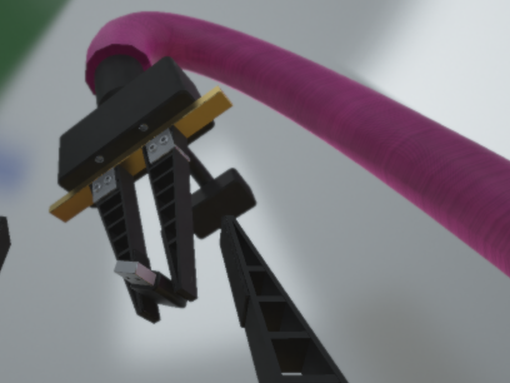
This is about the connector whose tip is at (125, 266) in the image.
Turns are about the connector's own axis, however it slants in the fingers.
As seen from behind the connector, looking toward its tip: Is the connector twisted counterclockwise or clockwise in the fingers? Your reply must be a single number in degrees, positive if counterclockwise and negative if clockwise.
+32
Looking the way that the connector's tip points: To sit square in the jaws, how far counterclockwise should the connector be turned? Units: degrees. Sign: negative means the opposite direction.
-32
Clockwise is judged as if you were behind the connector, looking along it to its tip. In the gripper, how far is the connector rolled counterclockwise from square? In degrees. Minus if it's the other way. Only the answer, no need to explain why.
+32
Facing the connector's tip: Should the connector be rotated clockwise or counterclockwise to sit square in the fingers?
counterclockwise
